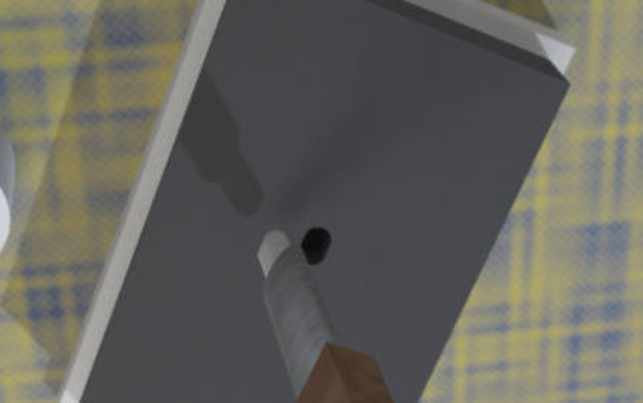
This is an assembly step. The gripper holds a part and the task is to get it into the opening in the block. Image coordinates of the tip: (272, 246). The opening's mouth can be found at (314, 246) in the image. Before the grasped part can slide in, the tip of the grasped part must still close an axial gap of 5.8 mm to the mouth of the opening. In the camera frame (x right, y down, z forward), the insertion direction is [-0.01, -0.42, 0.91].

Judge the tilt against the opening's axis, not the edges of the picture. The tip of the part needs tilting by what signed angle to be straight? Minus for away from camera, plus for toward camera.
-6°
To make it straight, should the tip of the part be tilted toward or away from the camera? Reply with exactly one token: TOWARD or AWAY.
AWAY
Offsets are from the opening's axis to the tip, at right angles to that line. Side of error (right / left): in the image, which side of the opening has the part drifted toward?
Left
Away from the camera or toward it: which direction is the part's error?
Toward the camera.
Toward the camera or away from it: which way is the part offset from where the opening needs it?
Toward
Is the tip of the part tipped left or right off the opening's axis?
left
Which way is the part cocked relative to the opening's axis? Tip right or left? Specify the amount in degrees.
left, 9°
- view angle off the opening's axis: 20°
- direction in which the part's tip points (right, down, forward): [-0.18, -0.50, 0.85]
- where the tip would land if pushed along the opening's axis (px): (272, 233)
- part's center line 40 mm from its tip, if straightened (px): (270, 360)
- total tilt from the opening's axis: 11°
